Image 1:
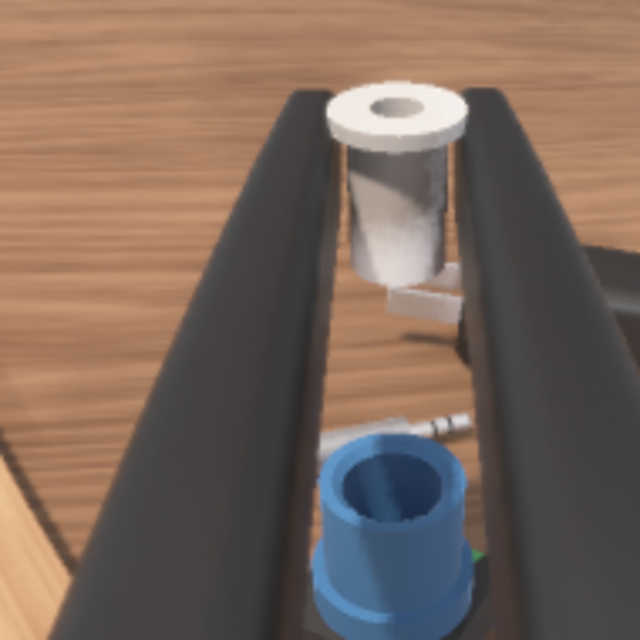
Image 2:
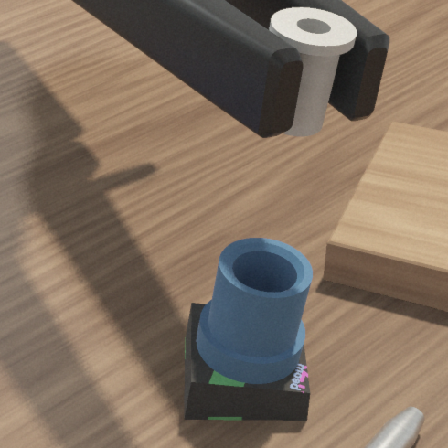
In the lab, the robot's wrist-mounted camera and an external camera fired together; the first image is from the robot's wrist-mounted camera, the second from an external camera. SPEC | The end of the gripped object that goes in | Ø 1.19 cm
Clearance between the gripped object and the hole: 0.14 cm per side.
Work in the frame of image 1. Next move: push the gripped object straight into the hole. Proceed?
Yes. It's lined up and straight, so guide it straight in.
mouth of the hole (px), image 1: (392, 479)
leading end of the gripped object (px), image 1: (398, 260)
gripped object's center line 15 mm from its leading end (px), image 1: (397, 149)
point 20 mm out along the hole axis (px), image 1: (391, 371)
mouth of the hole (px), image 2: (265, 266)
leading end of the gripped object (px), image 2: (292, 120)
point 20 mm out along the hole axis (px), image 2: (282, 193)
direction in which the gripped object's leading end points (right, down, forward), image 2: [-0.09, 0.76, 0.64]
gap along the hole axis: 38 mm
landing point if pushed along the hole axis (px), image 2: (260, 265)
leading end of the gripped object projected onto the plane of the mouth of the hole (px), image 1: (398, 482)
